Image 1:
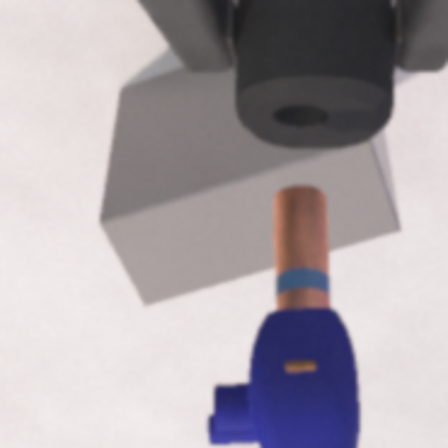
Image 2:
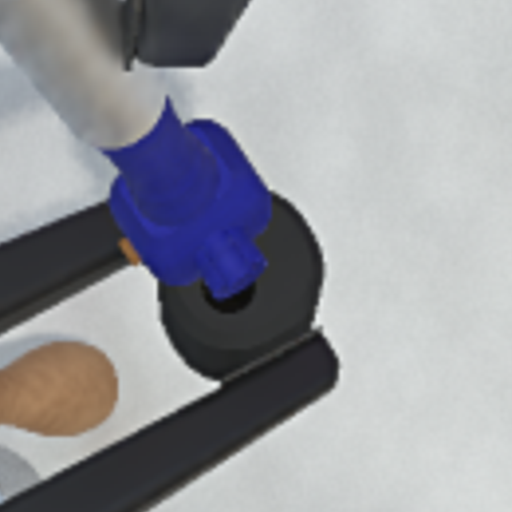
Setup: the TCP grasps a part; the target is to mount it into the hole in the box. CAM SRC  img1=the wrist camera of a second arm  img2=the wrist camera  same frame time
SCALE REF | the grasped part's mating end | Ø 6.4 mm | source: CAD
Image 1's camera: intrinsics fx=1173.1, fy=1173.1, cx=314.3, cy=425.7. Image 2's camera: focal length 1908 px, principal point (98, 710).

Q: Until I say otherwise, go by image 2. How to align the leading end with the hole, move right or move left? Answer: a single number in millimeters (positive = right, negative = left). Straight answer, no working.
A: 0.0
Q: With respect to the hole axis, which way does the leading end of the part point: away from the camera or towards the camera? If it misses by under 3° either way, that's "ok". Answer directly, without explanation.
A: away
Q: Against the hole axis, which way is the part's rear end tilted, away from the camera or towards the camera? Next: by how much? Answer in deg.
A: 4.8° towards
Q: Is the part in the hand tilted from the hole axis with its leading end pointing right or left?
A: right
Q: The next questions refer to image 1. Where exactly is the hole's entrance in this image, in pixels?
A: (300, 116)
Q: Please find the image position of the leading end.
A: (299, 198)
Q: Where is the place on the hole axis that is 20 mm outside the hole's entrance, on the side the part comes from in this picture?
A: (300, 279)
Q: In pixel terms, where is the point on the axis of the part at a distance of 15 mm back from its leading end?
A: (303, 314)
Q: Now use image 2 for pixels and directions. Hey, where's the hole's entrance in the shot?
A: (228, 286)
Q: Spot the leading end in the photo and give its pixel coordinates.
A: (230, 261)
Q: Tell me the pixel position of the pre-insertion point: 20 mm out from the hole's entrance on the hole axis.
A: (232, 233)
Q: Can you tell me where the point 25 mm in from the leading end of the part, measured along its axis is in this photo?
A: (191, 205)
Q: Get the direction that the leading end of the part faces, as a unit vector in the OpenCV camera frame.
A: [0.23, 0.01, 0.97]
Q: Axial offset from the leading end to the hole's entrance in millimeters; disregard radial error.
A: 10.1 mm
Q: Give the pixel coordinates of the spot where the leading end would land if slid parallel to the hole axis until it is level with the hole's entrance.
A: (229, 286)
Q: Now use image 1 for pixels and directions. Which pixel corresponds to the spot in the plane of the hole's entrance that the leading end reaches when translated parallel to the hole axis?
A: (300, 116)
